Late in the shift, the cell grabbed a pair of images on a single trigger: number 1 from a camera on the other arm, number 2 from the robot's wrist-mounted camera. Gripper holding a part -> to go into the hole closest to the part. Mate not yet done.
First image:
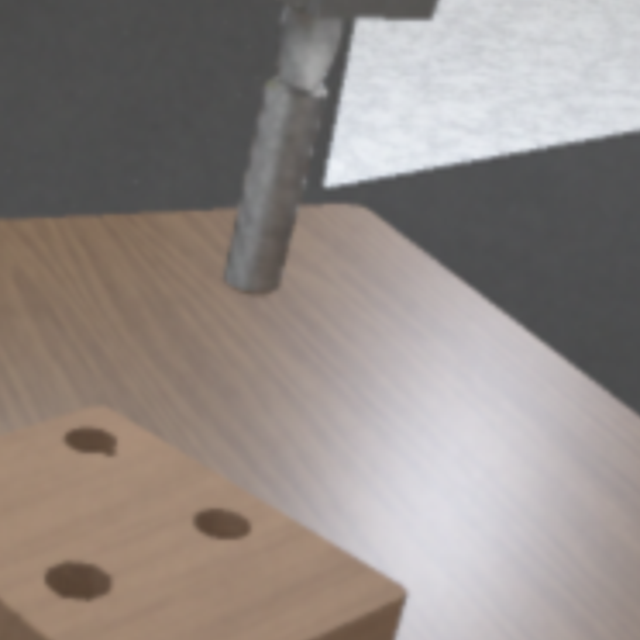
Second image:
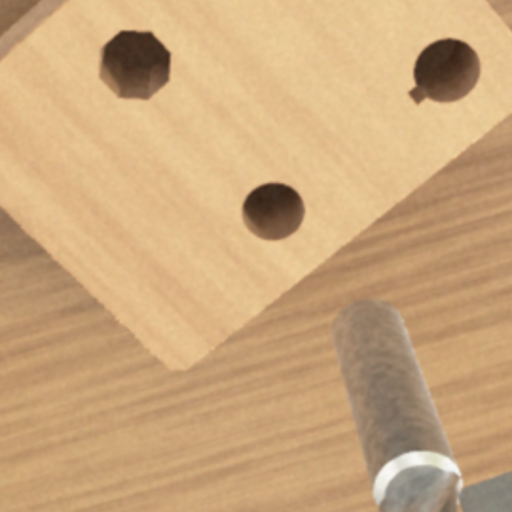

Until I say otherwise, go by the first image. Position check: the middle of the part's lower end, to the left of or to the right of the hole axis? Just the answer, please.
Left
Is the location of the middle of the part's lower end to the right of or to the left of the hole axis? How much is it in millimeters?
2.1 mm left
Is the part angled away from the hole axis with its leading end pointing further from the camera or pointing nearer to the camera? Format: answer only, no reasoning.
Nearer
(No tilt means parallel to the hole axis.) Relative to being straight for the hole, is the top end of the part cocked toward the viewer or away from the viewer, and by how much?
Away from the viewer, 2°
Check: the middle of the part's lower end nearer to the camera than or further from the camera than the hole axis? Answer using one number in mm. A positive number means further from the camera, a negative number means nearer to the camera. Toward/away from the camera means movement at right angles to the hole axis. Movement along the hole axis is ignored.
9.1
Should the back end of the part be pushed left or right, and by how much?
Left, 3°
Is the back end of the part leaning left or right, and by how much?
Right, 3°
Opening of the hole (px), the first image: (221, 524)
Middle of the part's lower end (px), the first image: (250, 286)
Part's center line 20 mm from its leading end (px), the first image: (276, 170)
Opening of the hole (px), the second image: (273, 211)
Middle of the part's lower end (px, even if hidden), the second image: (366, 326)
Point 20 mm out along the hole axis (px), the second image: (283, 263)
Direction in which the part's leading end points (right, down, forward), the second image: [-0.07, -0.39, 0.92]
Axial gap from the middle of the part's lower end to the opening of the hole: 41.8 mm
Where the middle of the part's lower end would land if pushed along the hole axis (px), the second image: (329, 206)
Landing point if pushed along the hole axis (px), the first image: (214, 497)
